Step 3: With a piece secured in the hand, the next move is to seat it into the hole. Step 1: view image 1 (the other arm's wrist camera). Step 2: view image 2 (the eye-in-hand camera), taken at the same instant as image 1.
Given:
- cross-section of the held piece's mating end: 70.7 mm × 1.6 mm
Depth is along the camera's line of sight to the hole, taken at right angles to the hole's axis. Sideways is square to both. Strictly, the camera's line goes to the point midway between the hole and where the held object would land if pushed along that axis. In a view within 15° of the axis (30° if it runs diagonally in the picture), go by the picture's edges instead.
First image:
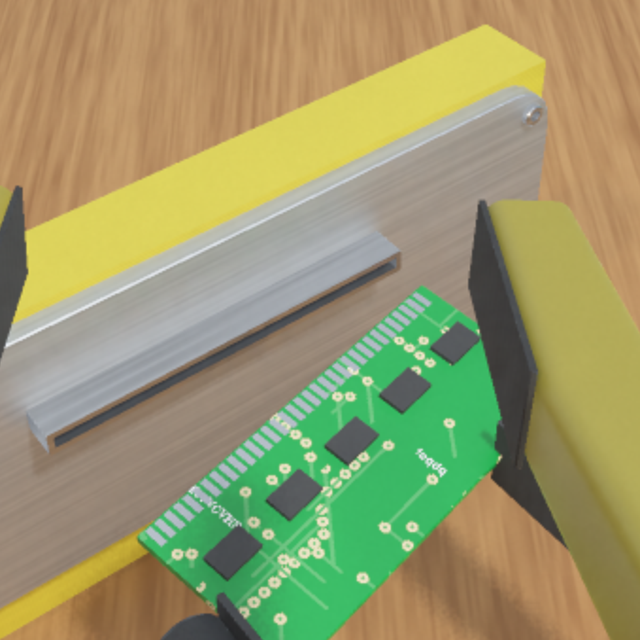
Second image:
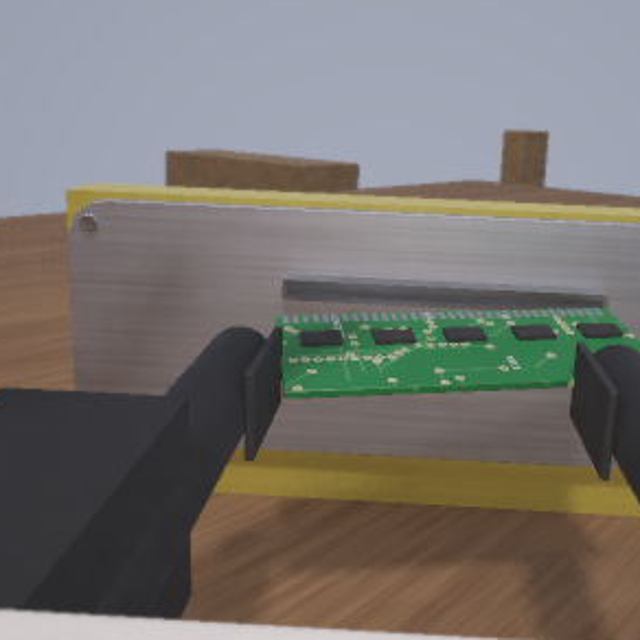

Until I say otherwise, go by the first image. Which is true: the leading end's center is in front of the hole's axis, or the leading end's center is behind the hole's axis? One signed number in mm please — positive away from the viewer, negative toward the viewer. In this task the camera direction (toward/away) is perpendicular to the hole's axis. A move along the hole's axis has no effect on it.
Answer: -0.1
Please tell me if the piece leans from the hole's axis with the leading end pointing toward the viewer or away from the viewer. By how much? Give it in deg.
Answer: 14 degrees toward
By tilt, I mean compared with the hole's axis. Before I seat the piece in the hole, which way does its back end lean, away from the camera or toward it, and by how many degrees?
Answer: Away from the camera, by 14 degrees.
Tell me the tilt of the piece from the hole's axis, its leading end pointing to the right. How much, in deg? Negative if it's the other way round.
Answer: -7
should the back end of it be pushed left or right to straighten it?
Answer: left
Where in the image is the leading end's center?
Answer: (290, 402)
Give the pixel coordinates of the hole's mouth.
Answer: (236, 347)
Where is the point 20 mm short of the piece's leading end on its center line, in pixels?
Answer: (383, 475)
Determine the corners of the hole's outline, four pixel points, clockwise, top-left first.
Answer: (57, 436), (393, 259), (393, 269), (59, 446)
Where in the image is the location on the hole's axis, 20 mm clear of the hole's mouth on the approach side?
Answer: (304, 416)
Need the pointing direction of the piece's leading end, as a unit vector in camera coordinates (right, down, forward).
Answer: [-0.74, -0.55, 0.40]
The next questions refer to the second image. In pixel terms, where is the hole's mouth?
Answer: (444, 297)
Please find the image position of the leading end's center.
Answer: (445, 314)
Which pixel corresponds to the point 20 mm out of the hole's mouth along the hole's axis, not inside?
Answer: (446, 319)
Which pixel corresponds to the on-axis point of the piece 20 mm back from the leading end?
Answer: (470, 357)
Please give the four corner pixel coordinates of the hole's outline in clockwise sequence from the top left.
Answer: (290, 285), (600, 300), (598, 310), (290, 295)
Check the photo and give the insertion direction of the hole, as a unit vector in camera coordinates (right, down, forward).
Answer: [0.04, -0.22, 0.97]
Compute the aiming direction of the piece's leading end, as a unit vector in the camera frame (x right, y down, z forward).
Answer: [-0.17, -0.39, 0.91]
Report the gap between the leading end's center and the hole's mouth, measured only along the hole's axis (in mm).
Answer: 16.1
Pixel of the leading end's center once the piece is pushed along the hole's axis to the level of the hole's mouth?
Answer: (443, 297)
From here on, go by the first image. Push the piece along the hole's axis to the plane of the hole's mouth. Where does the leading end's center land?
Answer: (235, 347)
